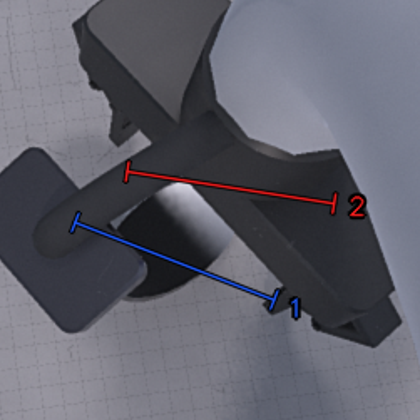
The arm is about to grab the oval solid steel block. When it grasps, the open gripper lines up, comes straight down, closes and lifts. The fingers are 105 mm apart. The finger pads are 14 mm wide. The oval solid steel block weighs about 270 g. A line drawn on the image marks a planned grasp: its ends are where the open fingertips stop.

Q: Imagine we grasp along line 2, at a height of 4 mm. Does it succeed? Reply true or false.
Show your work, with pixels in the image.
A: Open fingertips: (127, 171) and (334, 203)
Way in: clear.
The fingers overlap it by 9 mm from their tips.
They only catch its edge, so the first finger pushes it aside.
Answer: false
